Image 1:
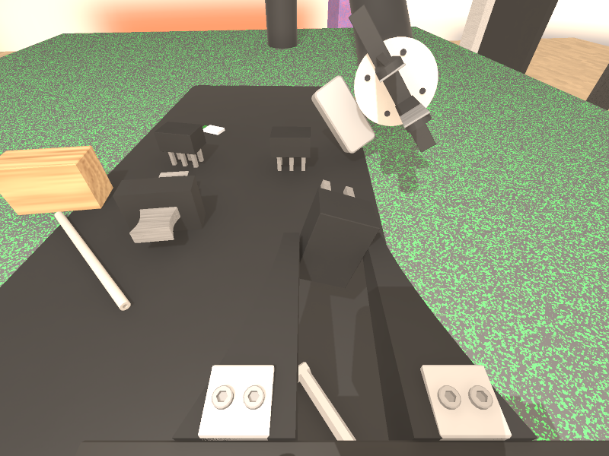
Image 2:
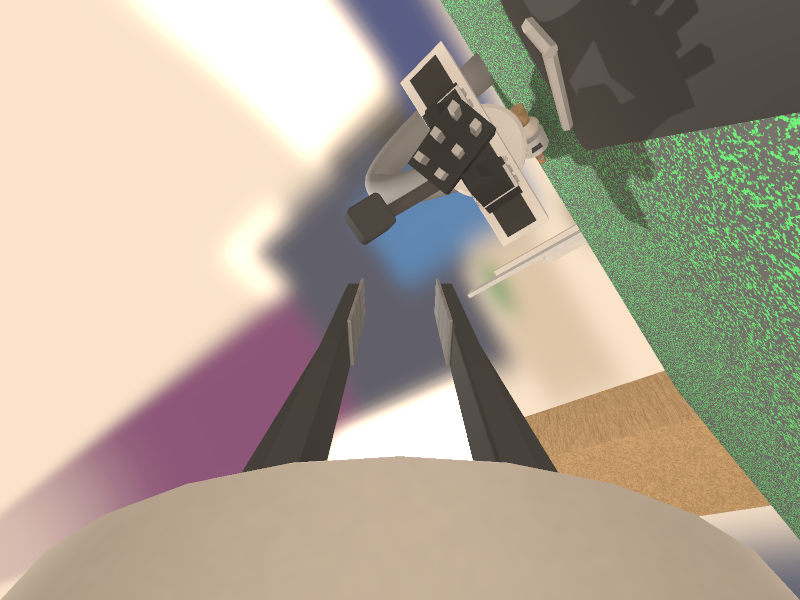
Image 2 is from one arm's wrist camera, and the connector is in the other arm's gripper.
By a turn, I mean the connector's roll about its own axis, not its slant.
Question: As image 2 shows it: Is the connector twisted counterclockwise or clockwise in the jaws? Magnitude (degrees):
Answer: counterclockwise, 17 degrees
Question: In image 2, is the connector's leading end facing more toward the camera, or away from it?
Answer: toward
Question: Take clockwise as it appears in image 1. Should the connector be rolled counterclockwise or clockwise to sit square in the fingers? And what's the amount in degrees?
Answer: counterclockwise, 17 degrees
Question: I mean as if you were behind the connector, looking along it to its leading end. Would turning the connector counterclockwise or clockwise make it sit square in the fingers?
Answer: counterclockwise
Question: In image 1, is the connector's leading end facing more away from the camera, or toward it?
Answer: away
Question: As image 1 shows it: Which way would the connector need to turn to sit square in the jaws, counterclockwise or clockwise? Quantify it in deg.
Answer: counterclockwise, 17 degrees
